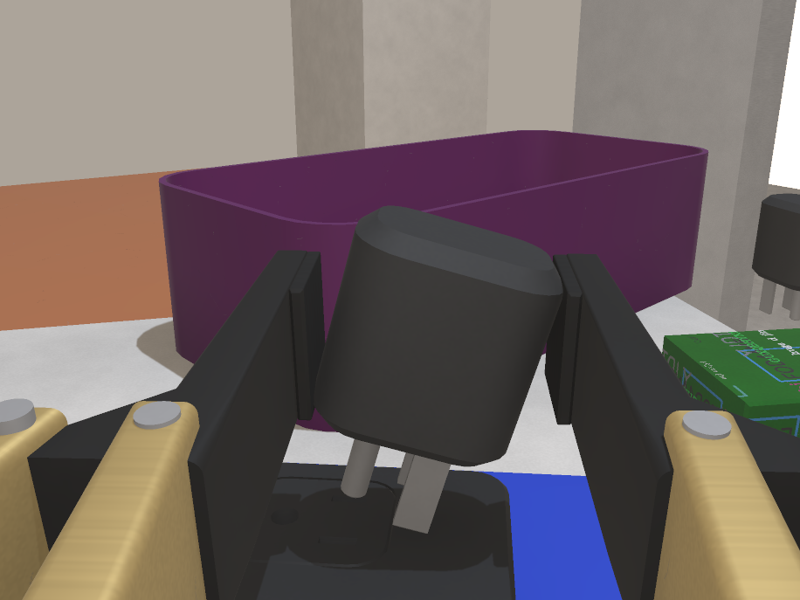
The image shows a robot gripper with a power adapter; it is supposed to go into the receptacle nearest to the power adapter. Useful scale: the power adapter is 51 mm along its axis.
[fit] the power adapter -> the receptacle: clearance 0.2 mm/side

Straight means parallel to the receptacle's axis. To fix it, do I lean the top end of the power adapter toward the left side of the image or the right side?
Left side
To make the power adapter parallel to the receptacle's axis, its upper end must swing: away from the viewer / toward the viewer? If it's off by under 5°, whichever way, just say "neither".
neither
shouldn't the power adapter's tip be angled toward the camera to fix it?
yes
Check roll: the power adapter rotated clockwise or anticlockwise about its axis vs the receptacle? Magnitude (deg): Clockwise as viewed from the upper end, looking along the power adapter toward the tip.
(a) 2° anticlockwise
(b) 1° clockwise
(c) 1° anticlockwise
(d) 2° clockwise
a
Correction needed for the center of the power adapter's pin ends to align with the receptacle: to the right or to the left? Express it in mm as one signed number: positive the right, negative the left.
-12
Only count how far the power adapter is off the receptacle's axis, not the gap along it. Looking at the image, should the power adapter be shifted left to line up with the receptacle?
Yes
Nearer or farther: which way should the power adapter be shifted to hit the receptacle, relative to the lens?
Farther
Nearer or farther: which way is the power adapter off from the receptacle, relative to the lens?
Nearer
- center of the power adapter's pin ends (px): [384, 499]
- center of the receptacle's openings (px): [316, 517]
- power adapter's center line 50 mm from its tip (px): [463, 244]
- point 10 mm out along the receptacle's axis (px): [314, 470]
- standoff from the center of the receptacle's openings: 5 mm
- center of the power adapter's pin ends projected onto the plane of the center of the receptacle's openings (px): [384, 521]
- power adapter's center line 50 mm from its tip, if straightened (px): [381, 232]
